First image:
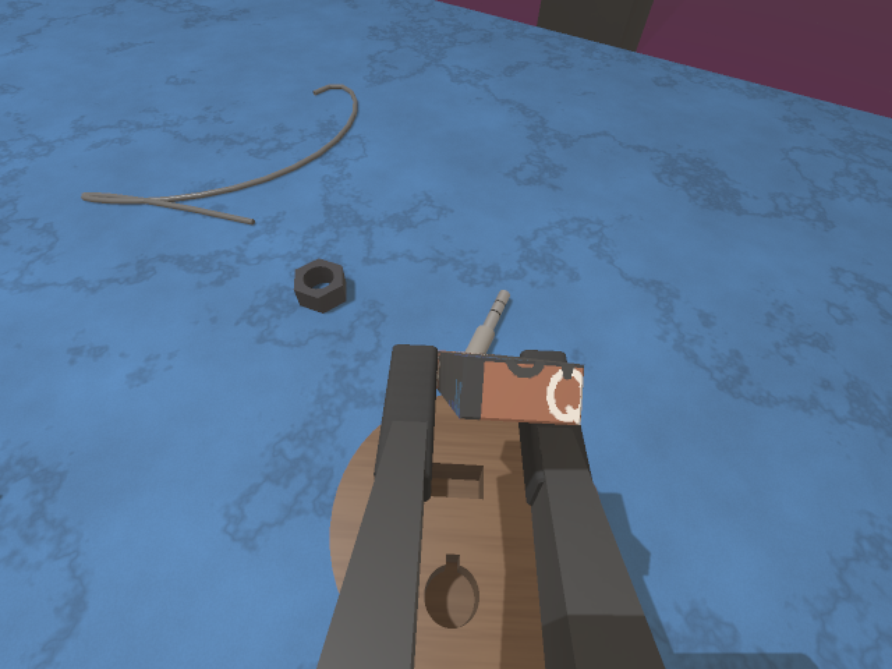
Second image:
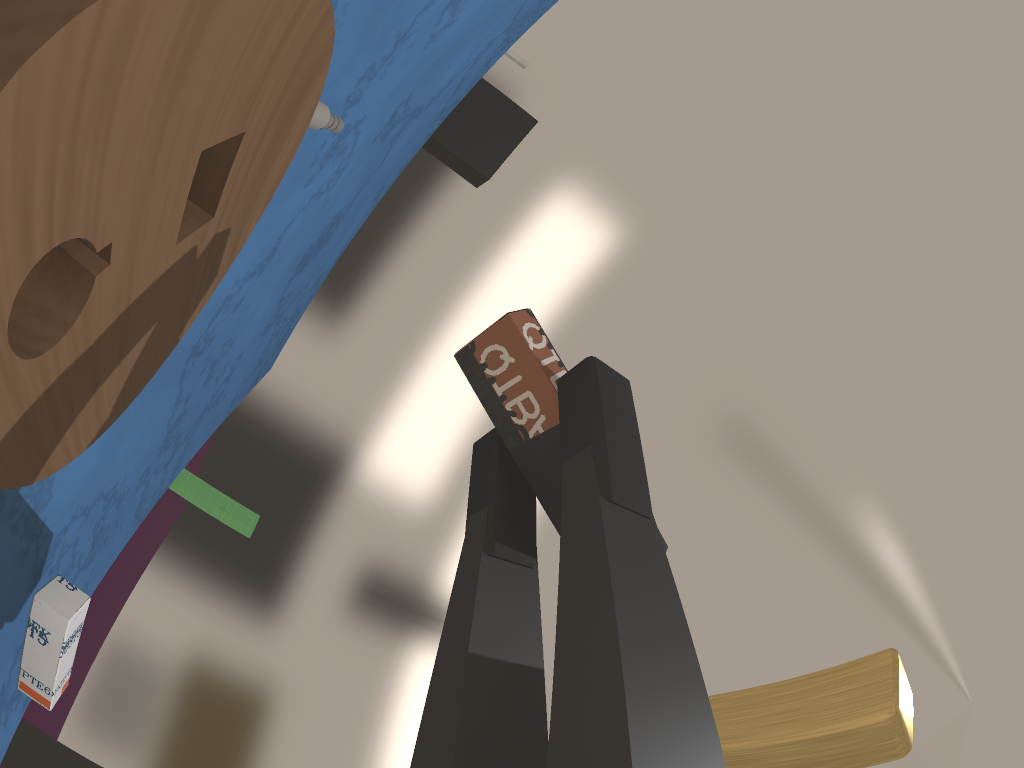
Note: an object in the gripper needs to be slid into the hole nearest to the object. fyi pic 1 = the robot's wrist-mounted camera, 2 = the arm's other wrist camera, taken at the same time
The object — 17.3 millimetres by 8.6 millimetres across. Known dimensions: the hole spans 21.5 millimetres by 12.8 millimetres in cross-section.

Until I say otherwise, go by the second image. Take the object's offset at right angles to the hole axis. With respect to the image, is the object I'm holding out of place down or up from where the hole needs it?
up
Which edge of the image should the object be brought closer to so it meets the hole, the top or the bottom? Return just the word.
bottom
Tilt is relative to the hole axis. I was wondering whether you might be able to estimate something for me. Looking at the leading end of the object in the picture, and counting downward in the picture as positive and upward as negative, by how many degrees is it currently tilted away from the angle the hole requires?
-24°
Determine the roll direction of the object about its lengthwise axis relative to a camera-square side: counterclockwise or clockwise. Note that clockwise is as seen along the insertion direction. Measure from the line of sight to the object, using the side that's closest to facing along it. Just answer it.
Counterclockwise
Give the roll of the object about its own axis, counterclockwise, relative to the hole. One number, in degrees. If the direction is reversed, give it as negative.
1
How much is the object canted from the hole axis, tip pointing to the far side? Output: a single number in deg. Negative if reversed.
25
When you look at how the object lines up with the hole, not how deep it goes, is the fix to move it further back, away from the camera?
No
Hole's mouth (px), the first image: [455, 480]
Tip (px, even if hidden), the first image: [462, 367]
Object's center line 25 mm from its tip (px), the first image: [478, 373]
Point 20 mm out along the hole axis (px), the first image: [458, 463]
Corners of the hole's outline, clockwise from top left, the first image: [429, 462], [483, 465], [483, 499], [426, 496]
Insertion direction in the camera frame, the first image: [-0.03, 0.57, 0.82]
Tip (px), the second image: [490, 330]
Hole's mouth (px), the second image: [208, 188]
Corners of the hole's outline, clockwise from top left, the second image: [201, 151], [245, 131], [214, 217], [175, 245]
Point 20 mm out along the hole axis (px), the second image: [287, 243]
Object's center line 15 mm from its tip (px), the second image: [526, 391]
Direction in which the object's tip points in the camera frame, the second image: [-0.51, -0.86, 0.06]
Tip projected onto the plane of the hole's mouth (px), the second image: [248, 160]
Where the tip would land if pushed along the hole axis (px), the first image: [453, 448]
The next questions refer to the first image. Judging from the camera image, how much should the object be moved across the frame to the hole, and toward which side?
2.8 mm toward the right
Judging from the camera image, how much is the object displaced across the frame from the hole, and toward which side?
2.8 mm toward the left
